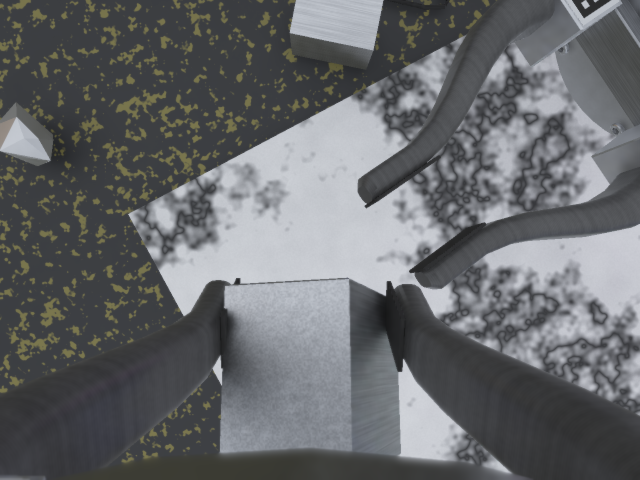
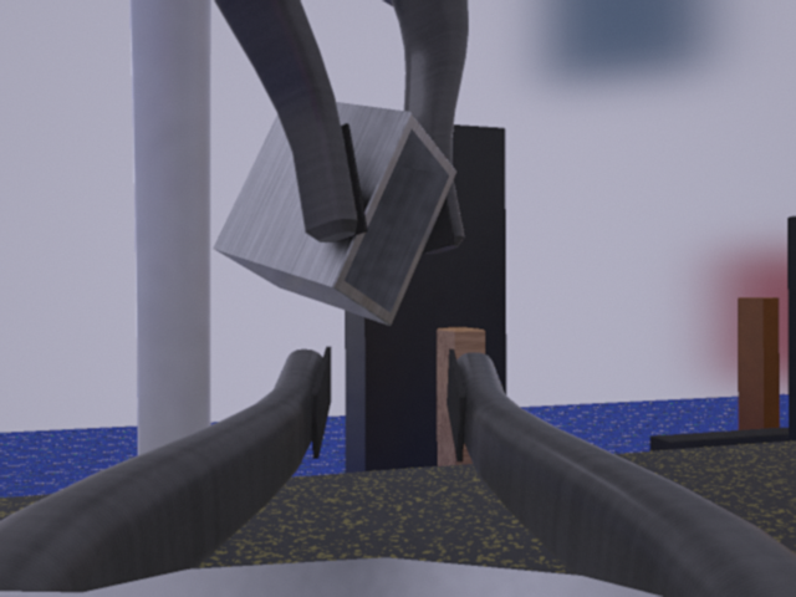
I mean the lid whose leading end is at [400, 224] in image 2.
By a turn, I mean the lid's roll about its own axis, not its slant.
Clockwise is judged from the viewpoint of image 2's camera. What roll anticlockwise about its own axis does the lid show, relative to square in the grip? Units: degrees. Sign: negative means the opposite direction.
-20

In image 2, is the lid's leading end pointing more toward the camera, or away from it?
Toward

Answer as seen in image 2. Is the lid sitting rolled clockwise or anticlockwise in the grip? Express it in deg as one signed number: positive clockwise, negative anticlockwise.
20
